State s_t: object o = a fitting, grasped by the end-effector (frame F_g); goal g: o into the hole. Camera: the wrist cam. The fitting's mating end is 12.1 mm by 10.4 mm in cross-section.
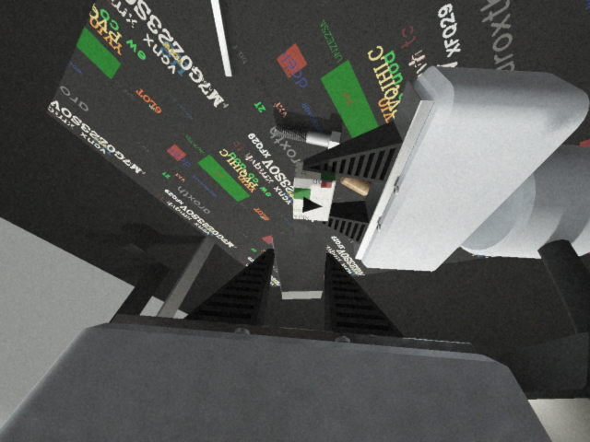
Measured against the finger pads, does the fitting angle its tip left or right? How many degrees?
6 degrees left

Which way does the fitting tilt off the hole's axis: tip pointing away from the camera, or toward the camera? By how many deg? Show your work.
If it were straight, the fitting would be seen about 52° from end-on
It's seen about 53° from end-on
Its tail end leans 53 - 52 = 1° away from the camera, so its tip points toward the camera
Answer: 1 degree toward

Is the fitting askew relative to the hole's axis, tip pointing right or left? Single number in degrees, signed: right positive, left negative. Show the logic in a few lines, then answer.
Tip at (299, 227)
30 mm back along its center line: (301, 272)
If it were straight, that would be at (294, 271)
The difference has a component of 6.1 px right
At about 1.9 px/mm, that's 6.1 / 1.9 = 3.2 mm
Its tail end leans asin(3.2 / 30) = 6° that way, so its tip points left
Answer: -6

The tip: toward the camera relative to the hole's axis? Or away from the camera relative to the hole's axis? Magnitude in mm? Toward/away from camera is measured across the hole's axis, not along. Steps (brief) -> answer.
Tip at (299, 227), hole at (309, 205)
Gap along the axis ≈ 15.9 mm
Pushed straight in, it lands at (300, 208)
Its miss has a component of 3.2 px away from the camera
Scale that way ≈ 1.06 px/mm
Offset = 3.2 / 1.06 = 3.0 mm
Answer: 3.0 mm away

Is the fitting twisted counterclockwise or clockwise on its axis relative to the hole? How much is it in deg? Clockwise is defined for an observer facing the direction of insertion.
0 degrees
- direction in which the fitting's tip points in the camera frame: [-0.04, -0.77, 0.63]
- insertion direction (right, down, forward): [0.07, -0.76, 0.65]
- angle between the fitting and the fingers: 15 degrees
